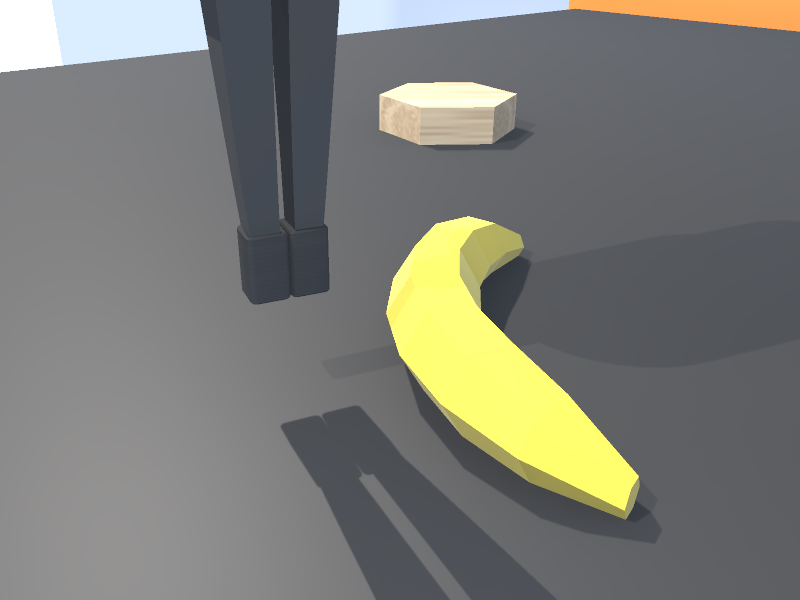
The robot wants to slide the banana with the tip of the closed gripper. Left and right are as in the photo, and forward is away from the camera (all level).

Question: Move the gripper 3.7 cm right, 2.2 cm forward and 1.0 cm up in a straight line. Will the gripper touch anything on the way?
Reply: No
